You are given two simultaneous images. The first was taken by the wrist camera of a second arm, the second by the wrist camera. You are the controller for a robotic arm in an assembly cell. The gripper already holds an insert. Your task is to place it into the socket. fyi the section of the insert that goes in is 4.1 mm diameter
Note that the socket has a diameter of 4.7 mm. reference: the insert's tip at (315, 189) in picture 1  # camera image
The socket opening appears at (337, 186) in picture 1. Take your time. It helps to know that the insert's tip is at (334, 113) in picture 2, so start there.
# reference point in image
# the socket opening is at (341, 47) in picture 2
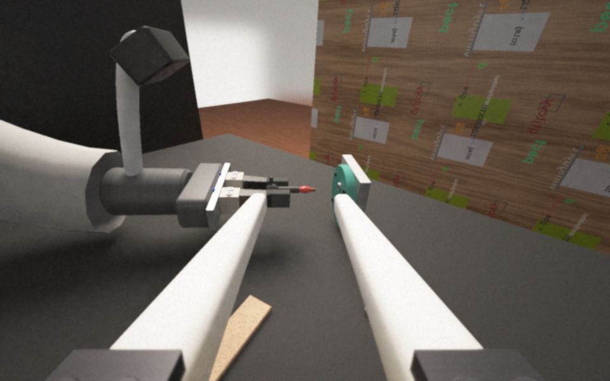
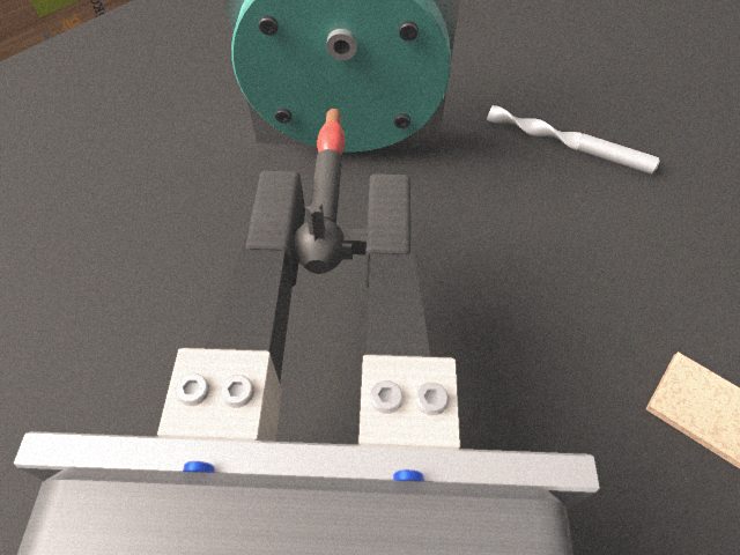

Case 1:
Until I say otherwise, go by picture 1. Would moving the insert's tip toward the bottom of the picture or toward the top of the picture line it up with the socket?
Up

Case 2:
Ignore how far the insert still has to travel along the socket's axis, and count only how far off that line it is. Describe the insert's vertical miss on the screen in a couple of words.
Too far down

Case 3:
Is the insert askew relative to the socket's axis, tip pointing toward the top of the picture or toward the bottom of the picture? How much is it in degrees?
Down, 1°

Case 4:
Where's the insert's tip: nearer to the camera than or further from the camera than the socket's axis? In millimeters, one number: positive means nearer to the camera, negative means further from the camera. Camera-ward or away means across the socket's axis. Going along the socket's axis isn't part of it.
-1.7

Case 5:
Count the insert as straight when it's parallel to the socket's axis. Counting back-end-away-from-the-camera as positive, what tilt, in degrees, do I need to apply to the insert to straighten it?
2 degrees

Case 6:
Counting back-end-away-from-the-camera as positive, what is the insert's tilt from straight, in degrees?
-2 degrees
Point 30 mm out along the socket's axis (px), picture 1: (309, 187)
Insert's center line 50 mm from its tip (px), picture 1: (267, 189)
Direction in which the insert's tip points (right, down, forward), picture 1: [0.99, 0.00, 0.14]
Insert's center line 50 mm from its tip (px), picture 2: (318, 263)
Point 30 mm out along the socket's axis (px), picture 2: (331, 119)
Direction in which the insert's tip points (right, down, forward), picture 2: [0.04, -0.83, 0.56]
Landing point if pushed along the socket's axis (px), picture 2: (341, 57)
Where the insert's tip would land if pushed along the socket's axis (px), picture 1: (337, 189)
